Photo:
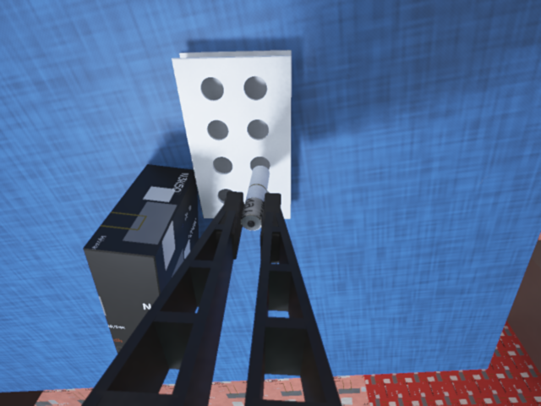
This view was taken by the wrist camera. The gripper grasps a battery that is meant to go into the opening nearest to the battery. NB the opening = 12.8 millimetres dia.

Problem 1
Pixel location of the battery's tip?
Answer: (261, 173)
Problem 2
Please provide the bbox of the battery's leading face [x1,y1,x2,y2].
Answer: [252, 165, 269, 180]
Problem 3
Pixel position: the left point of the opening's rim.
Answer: (249, 164)
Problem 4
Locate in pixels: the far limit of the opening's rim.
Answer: (258, 174)
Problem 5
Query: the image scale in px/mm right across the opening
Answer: 1.6
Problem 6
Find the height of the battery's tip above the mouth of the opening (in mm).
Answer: 10.0
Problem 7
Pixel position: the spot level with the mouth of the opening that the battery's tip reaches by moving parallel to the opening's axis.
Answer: (262, 164)
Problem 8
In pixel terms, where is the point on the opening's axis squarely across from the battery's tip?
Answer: (258, 173)
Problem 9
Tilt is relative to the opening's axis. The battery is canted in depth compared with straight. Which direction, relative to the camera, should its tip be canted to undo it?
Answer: Away from the camera
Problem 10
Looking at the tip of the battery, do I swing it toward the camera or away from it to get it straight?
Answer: Away
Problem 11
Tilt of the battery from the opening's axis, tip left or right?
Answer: right
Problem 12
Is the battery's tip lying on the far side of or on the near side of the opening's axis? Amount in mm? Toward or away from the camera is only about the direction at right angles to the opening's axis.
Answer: 0.8 mm to the near side
